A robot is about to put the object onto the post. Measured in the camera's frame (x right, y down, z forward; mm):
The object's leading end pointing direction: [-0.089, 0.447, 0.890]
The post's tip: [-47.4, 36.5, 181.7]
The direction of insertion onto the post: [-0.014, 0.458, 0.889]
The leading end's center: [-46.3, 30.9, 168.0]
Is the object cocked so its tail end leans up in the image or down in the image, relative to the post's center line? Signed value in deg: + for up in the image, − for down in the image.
-1

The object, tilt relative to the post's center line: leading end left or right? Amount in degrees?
Left, 4°

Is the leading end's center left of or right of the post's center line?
Right

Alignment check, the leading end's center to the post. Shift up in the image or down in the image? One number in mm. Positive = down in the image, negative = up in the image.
-1.3
